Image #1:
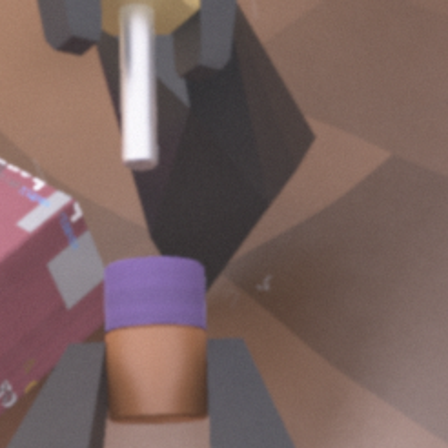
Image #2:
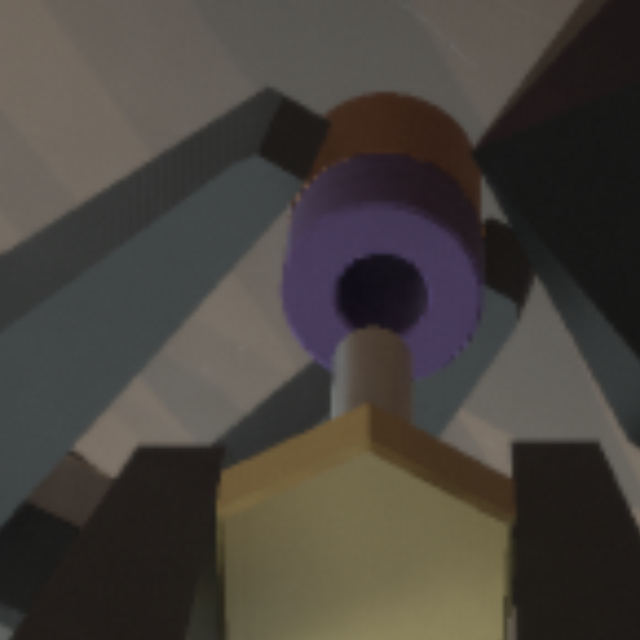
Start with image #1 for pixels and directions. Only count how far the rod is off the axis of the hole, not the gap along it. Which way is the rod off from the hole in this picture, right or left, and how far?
Left, 2 mm
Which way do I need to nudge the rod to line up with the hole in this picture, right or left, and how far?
Right, 2 mm
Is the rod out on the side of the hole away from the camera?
Yes
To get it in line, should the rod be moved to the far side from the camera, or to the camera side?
To the camera side, 3 mm.
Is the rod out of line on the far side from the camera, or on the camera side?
On the far side from the camera, 3 mm.
